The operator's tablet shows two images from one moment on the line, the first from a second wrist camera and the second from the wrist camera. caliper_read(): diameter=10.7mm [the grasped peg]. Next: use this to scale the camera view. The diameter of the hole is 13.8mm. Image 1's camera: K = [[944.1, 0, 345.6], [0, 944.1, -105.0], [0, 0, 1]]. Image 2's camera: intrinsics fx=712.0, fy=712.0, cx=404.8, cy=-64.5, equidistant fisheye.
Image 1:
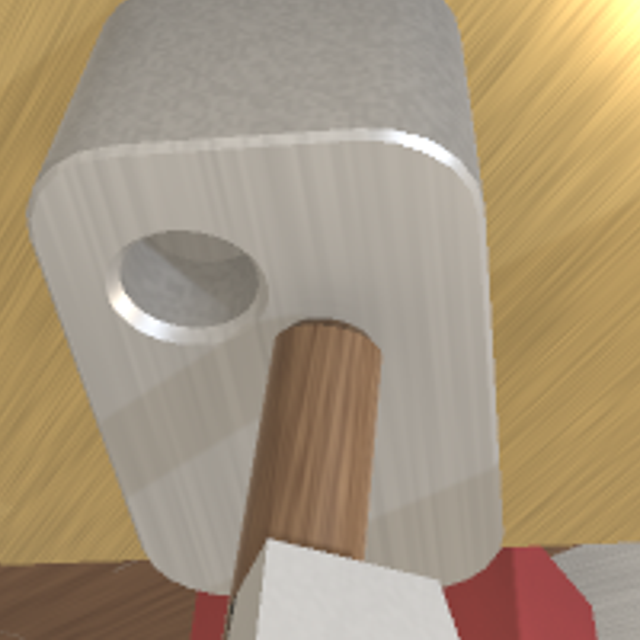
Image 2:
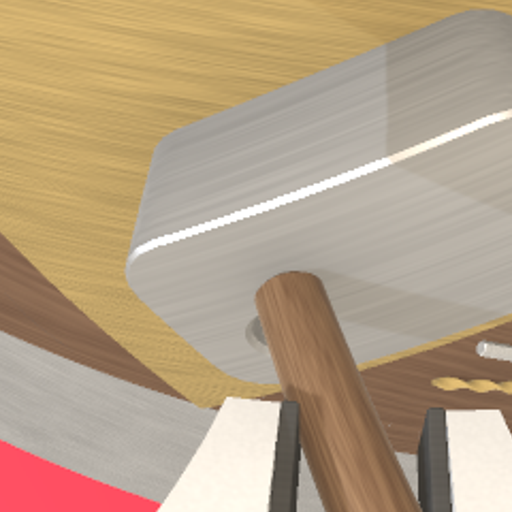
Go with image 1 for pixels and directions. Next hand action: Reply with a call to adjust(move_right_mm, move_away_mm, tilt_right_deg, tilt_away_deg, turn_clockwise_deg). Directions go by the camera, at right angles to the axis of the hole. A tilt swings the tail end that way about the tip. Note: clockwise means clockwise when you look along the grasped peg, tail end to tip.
adjust(-14.5, -3.1, 4, -14, 0)
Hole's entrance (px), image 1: (187, 289)
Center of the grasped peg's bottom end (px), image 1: (329, 337)
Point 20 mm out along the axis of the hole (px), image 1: (143, 499)
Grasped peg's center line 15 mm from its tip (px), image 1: (306, 510)
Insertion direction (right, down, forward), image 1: [0.02, -0.46, 0.89]
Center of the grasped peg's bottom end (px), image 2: (287, 288)
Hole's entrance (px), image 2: (293, 335)
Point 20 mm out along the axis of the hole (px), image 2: (295, 439)
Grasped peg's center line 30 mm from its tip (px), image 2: (350, 457)
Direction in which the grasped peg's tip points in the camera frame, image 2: [-0.36, -0.39, 0.85]
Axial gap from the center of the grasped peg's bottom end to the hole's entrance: 1.2 mm
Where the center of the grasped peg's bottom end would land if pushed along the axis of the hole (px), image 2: (287, 282)
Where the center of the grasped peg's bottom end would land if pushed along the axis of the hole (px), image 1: (329, 327)
